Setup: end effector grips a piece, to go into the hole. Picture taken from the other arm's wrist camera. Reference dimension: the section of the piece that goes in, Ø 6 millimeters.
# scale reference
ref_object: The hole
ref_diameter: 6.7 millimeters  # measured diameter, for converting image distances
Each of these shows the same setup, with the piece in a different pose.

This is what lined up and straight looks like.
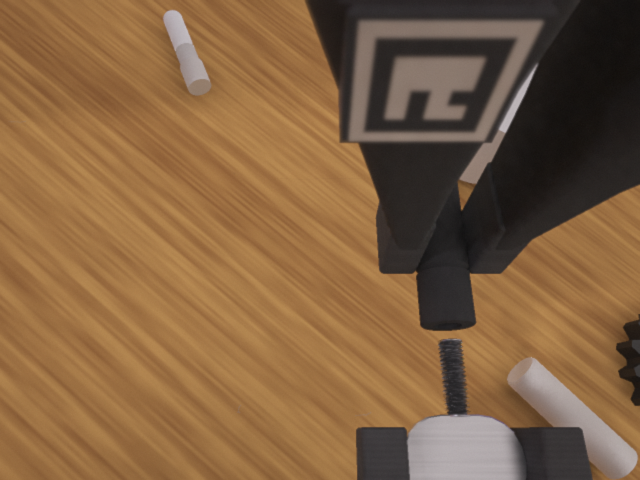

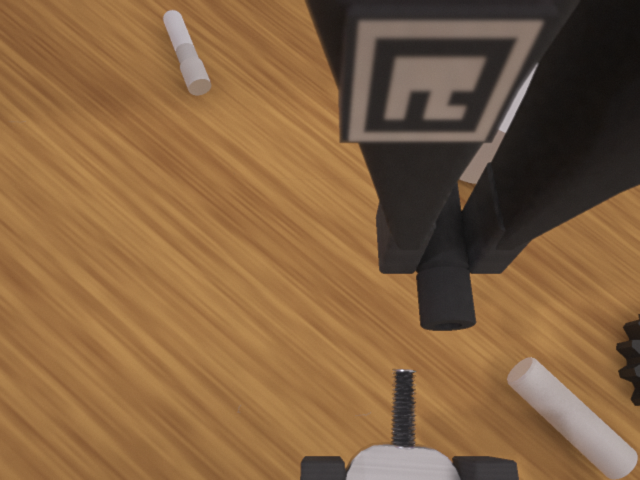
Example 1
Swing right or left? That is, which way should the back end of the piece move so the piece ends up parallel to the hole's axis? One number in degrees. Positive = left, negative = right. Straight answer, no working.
-5.2
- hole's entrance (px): (448, 325)
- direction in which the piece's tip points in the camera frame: [0.06, -0.97, 0.25]

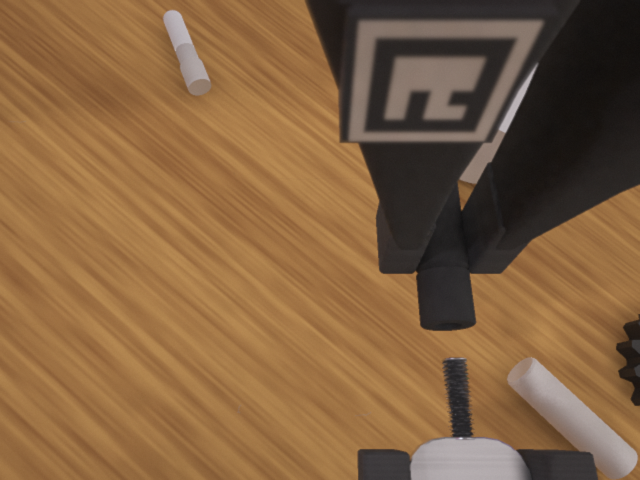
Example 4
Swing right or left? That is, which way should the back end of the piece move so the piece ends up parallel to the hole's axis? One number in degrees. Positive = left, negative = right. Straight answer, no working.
0.0
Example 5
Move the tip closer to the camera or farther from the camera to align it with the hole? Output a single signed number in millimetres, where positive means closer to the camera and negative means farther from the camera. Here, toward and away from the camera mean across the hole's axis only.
-1.8
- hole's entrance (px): (448, 325)
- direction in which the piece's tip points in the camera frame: [0.00, -0.92, 0.39]

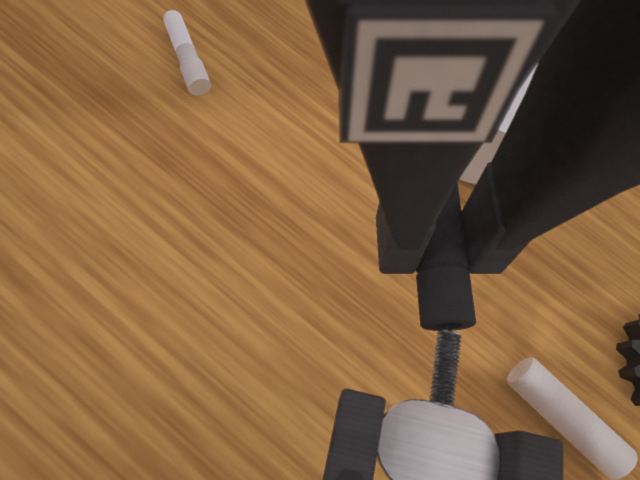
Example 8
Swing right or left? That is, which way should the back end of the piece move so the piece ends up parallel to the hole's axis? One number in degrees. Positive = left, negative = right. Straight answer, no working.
-11.9
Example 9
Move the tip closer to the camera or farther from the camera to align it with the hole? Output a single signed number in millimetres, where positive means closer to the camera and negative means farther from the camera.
-0.3
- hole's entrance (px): (448, 325)
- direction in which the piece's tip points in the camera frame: [0.23, -0.88, 0.42]

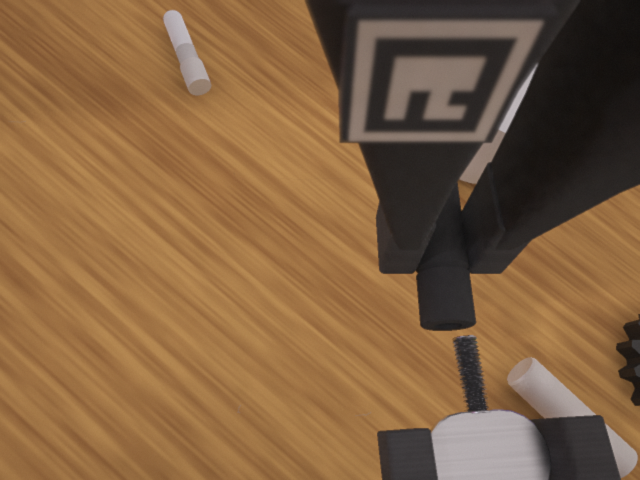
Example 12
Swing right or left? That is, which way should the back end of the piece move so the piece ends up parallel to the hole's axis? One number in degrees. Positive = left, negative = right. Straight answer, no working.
3.8
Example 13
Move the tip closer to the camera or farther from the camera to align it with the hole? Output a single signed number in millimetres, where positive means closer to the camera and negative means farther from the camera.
1.1
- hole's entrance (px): (448, 325)
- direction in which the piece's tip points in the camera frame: [-0.07, -0.92, 0.38]

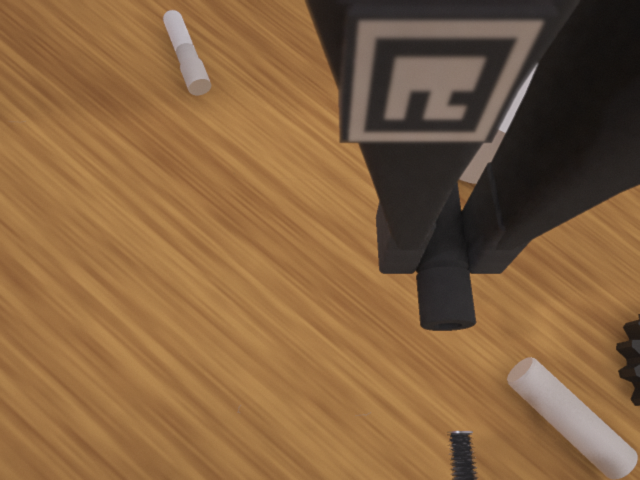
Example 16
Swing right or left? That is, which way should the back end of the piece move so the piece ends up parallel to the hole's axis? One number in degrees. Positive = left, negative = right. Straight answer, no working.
0.0
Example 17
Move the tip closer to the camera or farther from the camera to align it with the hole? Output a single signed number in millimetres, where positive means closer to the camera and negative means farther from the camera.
0.0
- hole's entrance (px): (448, 325)
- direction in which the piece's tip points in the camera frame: [0.00, -0.92, 0.39]

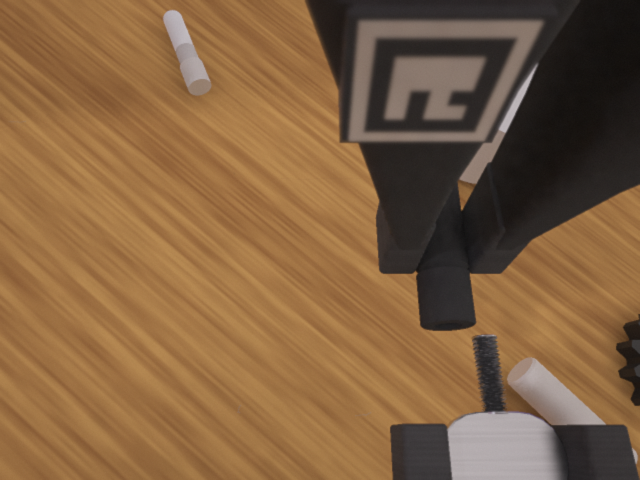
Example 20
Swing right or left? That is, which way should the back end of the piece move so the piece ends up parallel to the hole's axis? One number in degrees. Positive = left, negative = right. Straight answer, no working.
0.6
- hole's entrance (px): (448, 325)
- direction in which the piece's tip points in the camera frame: [-0.01, -0.92, 0.39]

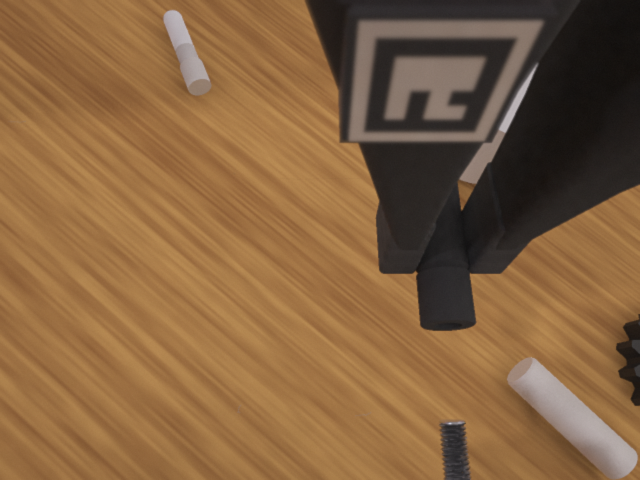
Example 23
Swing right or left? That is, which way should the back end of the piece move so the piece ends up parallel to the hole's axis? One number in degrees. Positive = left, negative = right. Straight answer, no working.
-0.5
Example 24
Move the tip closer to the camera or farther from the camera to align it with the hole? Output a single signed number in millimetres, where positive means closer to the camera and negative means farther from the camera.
-3.6
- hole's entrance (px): (448, 325)
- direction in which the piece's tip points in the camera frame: [-0.02, -0.96, 0.28]
